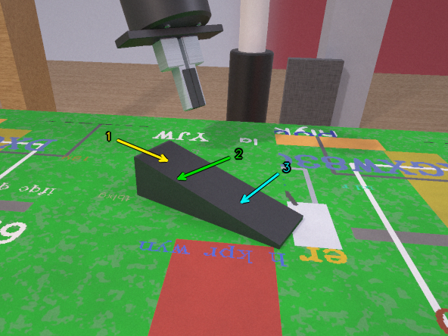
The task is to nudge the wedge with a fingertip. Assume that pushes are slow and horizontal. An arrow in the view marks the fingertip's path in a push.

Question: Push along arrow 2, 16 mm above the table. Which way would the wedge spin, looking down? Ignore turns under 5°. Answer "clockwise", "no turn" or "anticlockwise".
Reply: anticlockwise
